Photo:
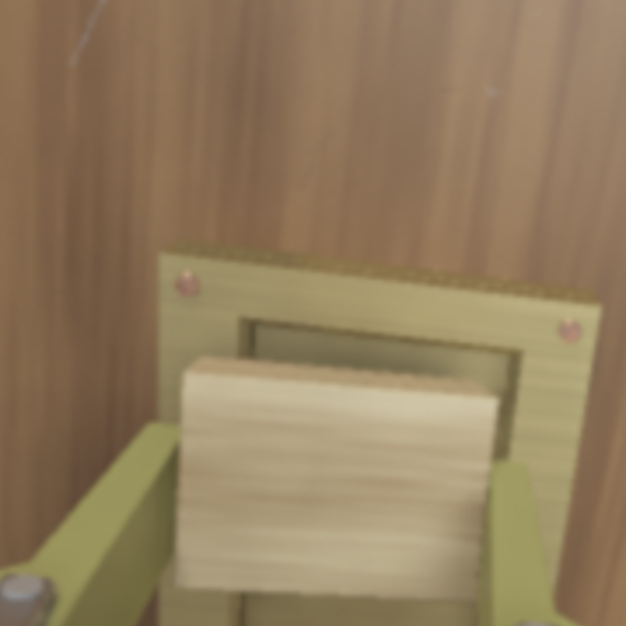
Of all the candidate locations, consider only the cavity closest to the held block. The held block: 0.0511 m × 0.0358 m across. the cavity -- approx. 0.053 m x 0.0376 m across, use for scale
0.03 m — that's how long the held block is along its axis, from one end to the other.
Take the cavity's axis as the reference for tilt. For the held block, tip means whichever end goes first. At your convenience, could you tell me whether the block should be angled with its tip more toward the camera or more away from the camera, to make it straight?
Toward
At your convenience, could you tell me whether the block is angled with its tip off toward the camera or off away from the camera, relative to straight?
Away
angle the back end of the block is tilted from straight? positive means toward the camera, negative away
+14°
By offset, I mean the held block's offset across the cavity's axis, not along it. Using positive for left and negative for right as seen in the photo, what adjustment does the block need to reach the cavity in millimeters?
-6 mm
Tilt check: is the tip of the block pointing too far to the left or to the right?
left
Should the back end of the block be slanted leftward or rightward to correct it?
It should be slanted leftward.
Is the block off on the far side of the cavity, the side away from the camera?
Yes
